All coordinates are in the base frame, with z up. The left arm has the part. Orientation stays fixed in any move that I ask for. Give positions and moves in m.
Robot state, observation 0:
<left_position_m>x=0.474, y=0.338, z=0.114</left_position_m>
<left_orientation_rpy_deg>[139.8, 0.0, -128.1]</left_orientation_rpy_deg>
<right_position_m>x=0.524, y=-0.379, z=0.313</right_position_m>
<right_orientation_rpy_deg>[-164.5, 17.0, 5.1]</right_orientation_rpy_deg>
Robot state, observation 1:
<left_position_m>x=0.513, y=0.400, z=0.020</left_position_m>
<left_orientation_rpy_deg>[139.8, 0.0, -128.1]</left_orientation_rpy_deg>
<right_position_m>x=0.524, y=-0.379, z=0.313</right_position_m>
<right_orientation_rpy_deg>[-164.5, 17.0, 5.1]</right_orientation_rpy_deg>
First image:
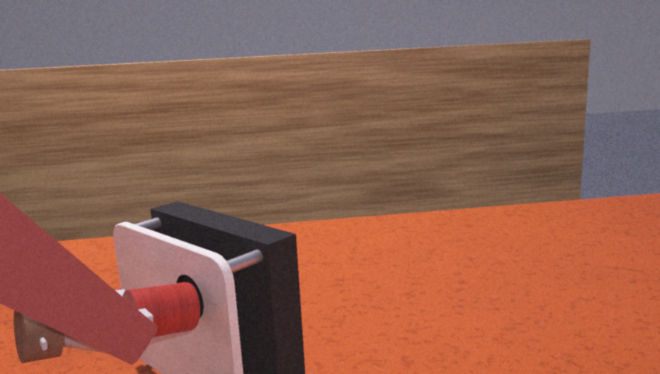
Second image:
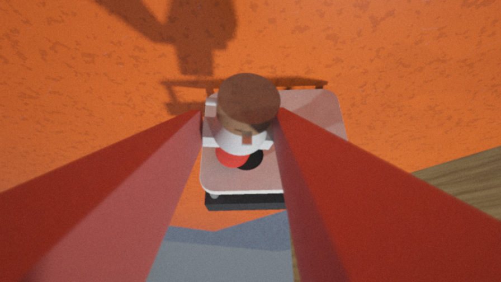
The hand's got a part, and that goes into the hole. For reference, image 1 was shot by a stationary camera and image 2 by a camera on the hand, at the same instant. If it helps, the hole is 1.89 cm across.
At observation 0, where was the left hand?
x=0.474, y=0.338, z=0.114
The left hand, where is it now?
x=0.513, y=0.400, z=0.020
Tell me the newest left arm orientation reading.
[139.8, 0.0, -128.1]
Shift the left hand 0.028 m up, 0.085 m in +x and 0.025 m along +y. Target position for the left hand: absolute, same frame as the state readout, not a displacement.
x=0.598, y=0.425, z=0.048
